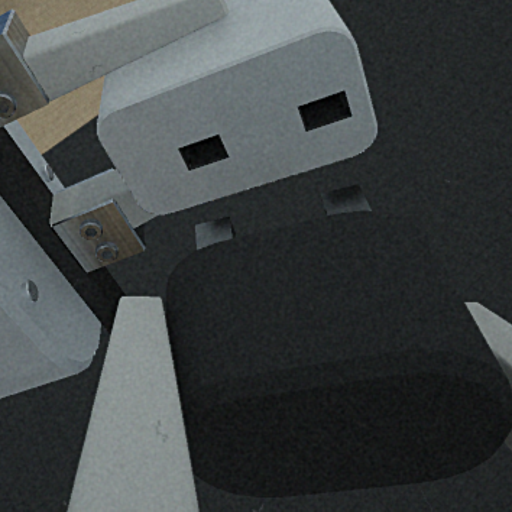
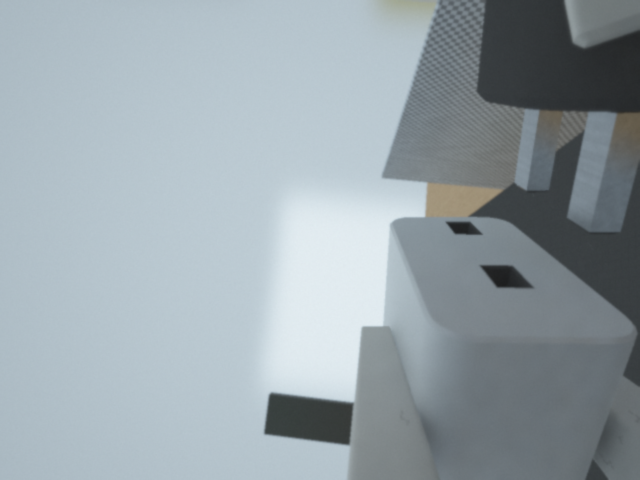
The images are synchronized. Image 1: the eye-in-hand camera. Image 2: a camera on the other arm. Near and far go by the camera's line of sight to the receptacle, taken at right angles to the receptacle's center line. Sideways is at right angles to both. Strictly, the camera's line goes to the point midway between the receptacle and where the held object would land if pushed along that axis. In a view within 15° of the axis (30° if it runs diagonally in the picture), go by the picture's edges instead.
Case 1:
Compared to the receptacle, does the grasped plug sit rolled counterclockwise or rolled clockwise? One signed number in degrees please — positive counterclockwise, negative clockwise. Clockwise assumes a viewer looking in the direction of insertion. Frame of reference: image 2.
-3

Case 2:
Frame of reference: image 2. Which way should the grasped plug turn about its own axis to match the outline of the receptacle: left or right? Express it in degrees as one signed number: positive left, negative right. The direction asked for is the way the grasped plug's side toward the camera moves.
-3

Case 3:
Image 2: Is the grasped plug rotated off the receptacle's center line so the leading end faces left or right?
right

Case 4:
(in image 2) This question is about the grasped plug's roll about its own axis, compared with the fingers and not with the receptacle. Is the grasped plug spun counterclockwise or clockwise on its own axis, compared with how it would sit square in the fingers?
counterclockwise

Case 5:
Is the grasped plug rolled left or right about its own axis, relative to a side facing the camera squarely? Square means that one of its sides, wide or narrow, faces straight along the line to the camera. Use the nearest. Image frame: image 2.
right
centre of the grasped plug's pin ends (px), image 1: (275, 211)
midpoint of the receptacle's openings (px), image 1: (262, 133)
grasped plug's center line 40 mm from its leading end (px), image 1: (329, 425)
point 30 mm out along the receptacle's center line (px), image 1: (294, 254)
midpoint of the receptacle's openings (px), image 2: (481, 248)
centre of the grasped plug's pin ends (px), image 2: (556, 205)
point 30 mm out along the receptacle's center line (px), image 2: (510, 73)
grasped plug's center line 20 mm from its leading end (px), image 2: (580, 79)
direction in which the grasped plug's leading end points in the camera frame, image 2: [0.04, 0.93, 0.38]
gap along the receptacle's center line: 9.1 mm
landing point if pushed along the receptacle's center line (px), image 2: (545, 253)
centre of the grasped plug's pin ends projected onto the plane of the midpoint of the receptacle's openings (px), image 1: (267, 180)

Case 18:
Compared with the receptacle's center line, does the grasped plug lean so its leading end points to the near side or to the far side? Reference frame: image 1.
far side

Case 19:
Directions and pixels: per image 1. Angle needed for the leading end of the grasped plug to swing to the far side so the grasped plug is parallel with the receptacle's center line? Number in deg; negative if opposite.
-2
